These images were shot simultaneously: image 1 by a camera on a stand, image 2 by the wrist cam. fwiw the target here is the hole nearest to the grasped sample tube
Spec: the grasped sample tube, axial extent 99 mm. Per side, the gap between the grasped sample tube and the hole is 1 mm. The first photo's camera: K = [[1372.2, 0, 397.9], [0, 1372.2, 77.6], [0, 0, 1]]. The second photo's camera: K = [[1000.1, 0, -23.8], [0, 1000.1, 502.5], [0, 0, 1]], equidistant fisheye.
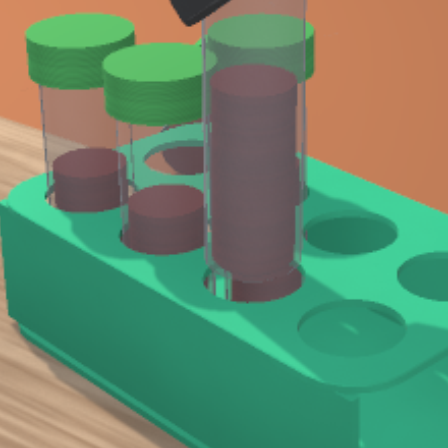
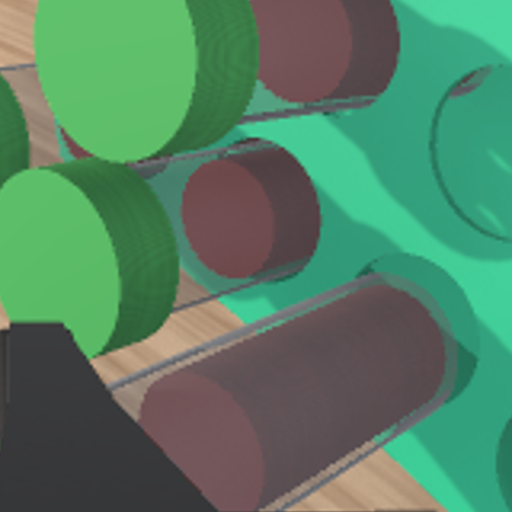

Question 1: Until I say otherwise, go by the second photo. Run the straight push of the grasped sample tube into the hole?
No. Shift the grasped sample tube 1 mm up in the image. Then slide it straight in.
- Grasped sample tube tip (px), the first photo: (253, 259)
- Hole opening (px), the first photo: (254, 276)
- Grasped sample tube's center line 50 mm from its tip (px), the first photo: (253, 96)
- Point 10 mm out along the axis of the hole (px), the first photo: (253, 245)
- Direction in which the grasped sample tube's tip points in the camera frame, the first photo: [-0.04, 0.92, 0.38]
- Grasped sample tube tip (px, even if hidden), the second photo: (393, 346)
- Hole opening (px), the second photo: (409, 332)
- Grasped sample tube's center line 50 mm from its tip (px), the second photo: (219, 440)
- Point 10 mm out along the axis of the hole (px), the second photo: (380, 345)
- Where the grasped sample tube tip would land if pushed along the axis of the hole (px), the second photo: (410, 338)
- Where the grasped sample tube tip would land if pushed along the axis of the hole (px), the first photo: (253, 278)
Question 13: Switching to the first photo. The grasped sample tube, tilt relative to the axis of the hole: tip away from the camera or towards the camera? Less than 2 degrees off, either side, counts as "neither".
neither
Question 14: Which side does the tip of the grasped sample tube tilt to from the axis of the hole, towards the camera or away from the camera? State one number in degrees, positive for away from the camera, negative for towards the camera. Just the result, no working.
+1
